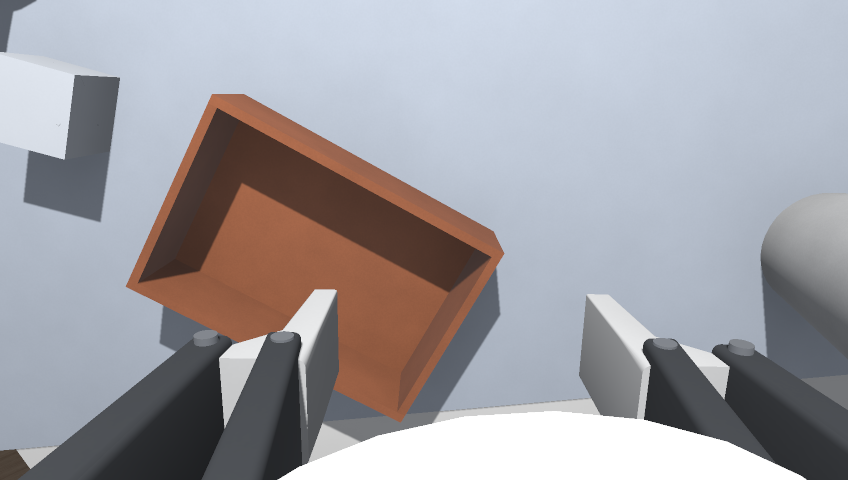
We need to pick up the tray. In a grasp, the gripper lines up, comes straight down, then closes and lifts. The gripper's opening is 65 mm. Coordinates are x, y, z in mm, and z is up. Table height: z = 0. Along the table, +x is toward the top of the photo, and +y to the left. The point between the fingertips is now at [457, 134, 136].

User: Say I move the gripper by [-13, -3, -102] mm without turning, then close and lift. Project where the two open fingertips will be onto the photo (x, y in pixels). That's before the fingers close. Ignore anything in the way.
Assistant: [379, 266] and [526, 269]

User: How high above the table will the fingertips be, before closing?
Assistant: 35 mm

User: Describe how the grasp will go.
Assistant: It's held firmly, and lifts cleanly.

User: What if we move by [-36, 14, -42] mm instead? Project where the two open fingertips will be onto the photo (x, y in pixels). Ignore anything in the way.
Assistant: [319, 378] and [504, 381]

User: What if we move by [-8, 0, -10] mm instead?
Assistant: [344, 343] and [571, 347]
